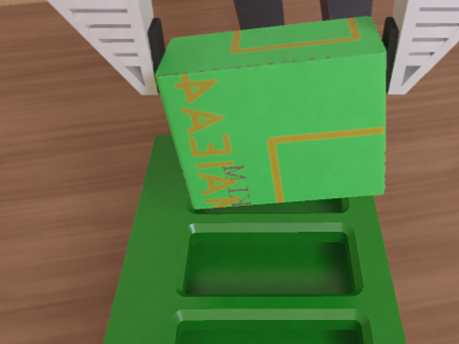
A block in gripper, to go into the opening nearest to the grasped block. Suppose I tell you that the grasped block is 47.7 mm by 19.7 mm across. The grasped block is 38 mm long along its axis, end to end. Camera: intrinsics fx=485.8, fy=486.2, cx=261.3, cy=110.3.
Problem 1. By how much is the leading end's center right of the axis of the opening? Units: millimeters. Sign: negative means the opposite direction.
4.7
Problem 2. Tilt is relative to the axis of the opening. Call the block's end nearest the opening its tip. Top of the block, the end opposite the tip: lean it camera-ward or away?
Camera-ward
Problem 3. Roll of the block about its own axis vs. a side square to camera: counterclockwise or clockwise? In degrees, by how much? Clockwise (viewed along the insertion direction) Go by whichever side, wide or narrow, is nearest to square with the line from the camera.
Clockwise, 4 degrees
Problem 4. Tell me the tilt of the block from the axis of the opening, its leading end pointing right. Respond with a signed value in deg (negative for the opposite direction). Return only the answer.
7
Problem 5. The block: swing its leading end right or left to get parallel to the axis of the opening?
Left
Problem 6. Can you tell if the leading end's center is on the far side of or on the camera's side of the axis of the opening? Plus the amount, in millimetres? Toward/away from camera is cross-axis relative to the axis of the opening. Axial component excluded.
Far side, 5.3 mm
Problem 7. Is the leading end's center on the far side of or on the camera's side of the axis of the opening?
Far side
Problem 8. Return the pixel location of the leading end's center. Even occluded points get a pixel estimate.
[286, 175]
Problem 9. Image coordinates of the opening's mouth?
[268, 257]
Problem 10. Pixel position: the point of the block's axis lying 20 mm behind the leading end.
[277, 112]
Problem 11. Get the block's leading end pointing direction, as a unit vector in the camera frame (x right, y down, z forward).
[0.13, 0.83, 0.54]
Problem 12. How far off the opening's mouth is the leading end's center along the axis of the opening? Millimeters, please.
29.0 mm
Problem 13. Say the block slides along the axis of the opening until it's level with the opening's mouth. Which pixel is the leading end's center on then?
[284, 242]
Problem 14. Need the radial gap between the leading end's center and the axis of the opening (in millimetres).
7.1 mm
